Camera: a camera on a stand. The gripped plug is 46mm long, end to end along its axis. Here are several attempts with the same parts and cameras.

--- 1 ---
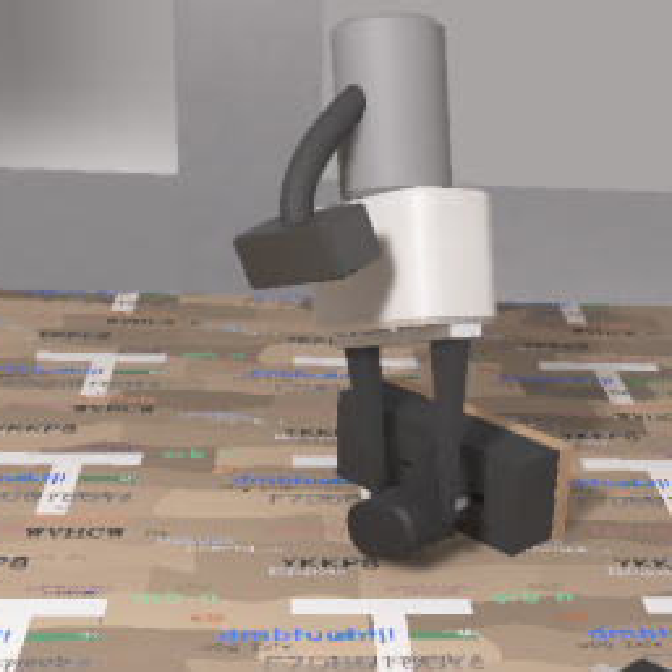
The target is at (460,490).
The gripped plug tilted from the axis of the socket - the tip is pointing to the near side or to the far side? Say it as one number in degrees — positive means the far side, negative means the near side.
2

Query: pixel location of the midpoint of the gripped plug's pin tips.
(445,500)

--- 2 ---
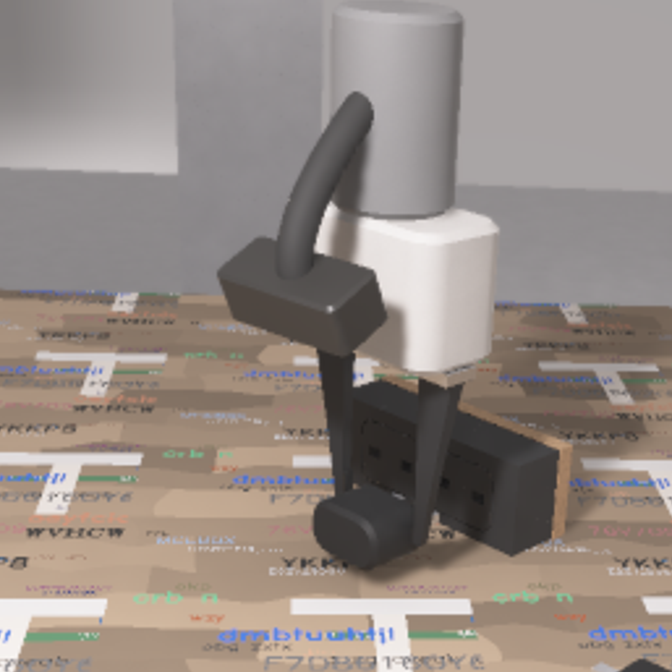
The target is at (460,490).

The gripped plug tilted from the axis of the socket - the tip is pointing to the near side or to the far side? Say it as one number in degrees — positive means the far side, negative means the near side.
0

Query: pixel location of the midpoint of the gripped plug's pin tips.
(417,507)

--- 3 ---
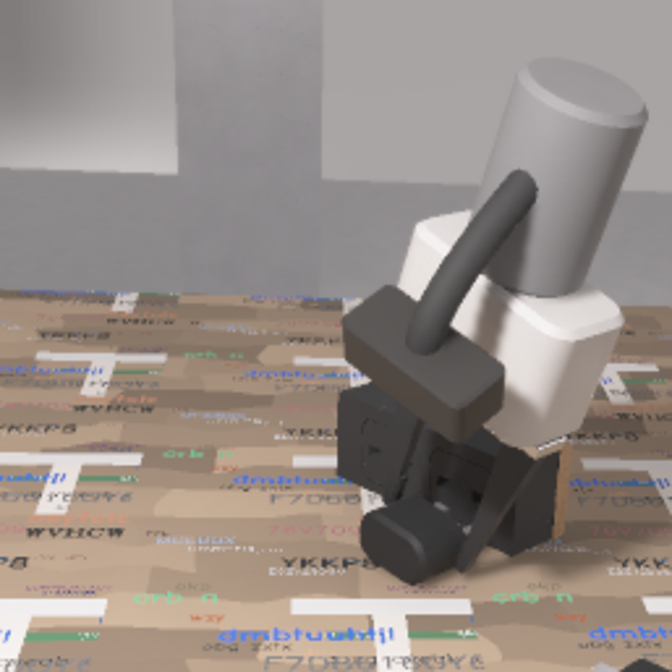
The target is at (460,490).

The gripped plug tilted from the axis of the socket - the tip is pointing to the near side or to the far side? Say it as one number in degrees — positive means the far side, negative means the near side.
0

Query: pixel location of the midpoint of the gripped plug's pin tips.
(461,519)

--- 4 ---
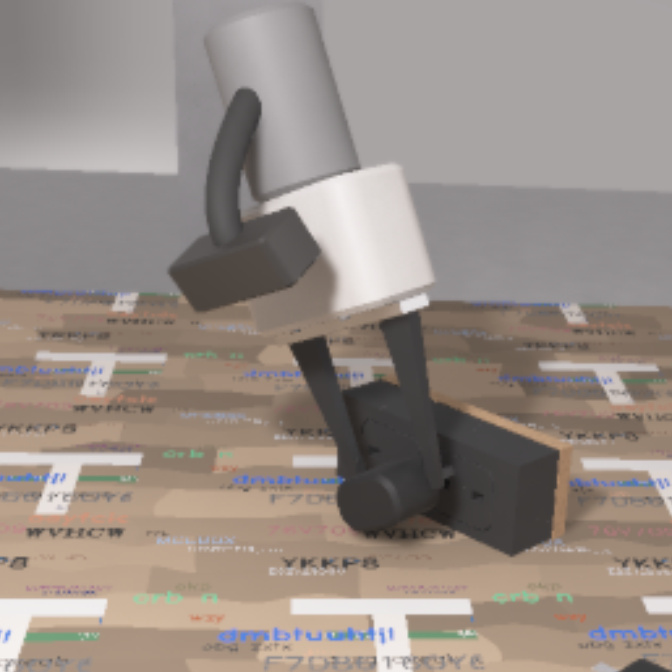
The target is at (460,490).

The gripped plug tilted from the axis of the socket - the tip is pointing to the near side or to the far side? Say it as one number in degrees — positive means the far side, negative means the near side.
1

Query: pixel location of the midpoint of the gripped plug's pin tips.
(433,474)

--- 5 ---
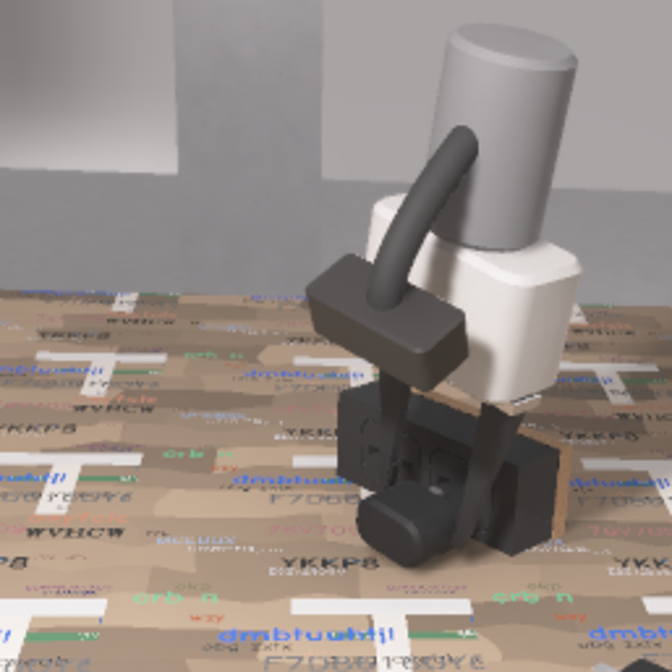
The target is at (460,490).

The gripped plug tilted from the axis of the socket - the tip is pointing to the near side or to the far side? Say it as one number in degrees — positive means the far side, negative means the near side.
-1

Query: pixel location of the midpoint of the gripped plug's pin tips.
(456,502)

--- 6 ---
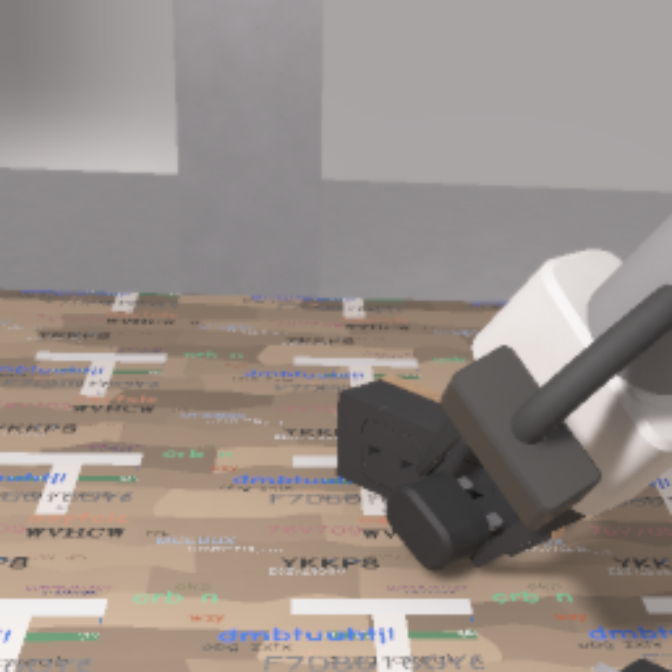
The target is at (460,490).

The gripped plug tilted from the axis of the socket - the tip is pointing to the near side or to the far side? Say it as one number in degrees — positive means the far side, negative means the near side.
2

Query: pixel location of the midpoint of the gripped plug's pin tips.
(483,501)

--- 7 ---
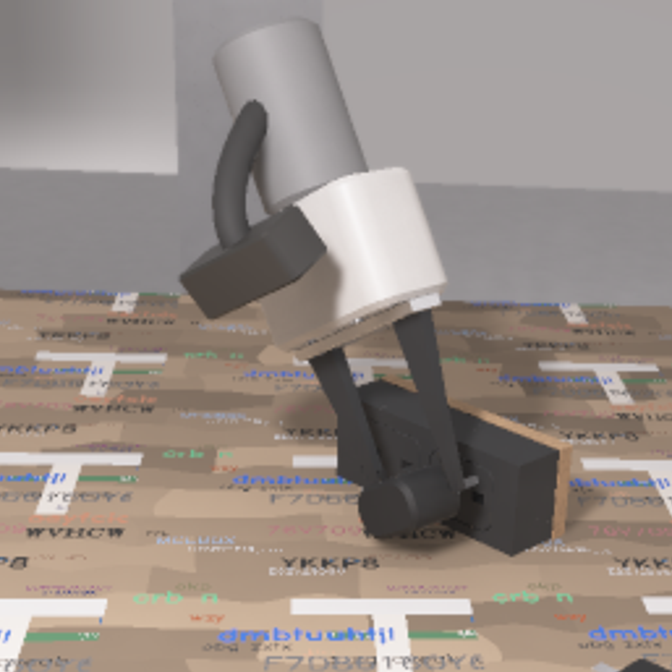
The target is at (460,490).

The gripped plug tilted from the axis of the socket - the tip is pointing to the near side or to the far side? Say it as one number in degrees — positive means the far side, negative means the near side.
-3

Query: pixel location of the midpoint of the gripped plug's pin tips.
(459,484)

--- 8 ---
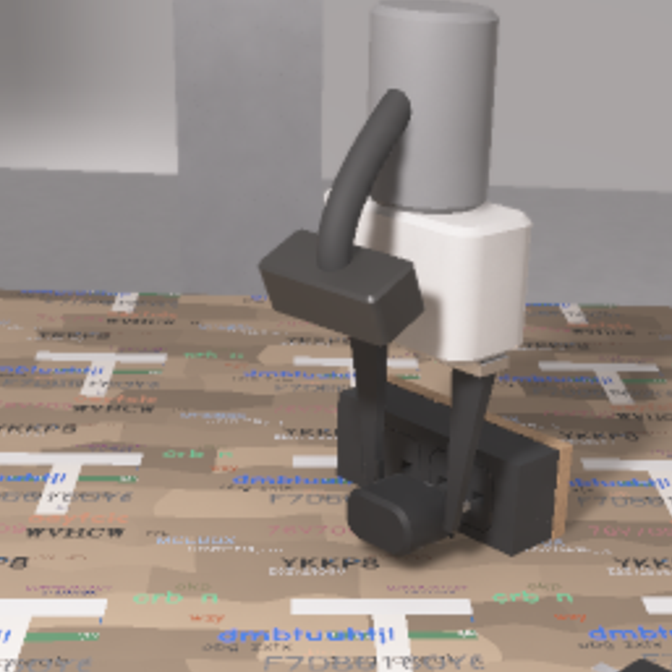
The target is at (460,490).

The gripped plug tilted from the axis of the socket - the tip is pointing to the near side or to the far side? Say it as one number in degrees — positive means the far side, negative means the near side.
0

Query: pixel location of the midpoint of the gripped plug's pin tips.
(447,495)
